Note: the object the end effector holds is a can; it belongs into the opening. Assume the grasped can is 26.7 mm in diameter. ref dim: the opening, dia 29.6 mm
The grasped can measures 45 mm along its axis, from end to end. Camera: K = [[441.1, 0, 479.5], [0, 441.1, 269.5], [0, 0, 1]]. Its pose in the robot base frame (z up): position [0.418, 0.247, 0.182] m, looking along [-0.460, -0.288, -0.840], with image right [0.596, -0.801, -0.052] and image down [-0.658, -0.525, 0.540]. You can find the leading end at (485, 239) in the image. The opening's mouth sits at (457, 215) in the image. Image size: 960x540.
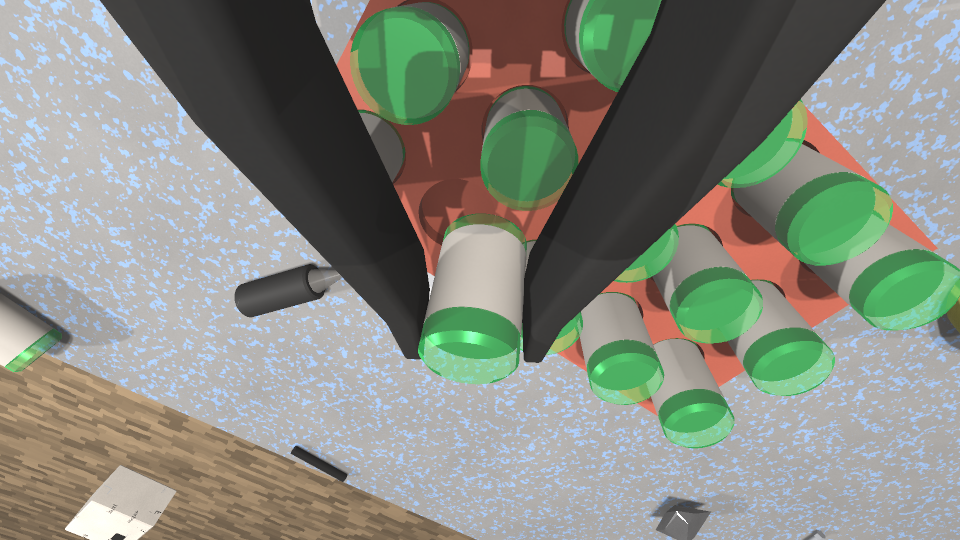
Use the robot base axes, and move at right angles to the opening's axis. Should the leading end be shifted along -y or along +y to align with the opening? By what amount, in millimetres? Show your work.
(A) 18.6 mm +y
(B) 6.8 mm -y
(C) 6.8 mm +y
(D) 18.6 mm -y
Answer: Move right ≈ -11.2 mm, along [0.47, -0.88, 0.00]
Move farther from the camera ≈ 6.5 mm, along [-0.88, -0.47, 0.00]
y: -11.2 × -0.88 + 6.5 × -0.47 = 6.8 mm
Answer: C
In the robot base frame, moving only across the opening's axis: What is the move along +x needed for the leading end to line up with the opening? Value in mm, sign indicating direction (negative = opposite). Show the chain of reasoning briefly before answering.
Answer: Move right ≈ -11.2 mm, along [0.47, -0.88, 0.00]
Move farther from the camera ≈ 6.5 mm, along [-0.88, -0.47, 0.00]
x: -11.2 × 0.47 + 6.5 × -0.88 = -11.0 mm
Answer: -11.0
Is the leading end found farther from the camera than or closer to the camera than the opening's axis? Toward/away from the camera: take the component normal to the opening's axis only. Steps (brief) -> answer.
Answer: Leading end at (485, 239), opening at (457, 215)
Gap along the axis ≈ 27.0 mm
Pushed straight in, it lands at (488, 204)
Its miss has a component of 15.7 px closer to the camera
Scale that way ≈ 2.41 px/mm
Offset = 15.7 / 2.41 = 6.5 mm
Answer: Closer
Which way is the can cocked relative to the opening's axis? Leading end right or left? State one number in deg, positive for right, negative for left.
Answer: 1
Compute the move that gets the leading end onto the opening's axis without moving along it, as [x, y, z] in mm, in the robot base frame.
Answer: [-11.0, 6.8, 0.0]
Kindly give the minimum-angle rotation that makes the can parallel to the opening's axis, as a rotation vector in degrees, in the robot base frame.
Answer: [-7, 17, 0]
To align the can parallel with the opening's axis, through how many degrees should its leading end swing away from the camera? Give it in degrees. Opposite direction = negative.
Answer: 18
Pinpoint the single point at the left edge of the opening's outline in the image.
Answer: (418, 209)
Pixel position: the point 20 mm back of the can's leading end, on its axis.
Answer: (478, 288)
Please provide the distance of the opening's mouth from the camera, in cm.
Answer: 17.0 cm
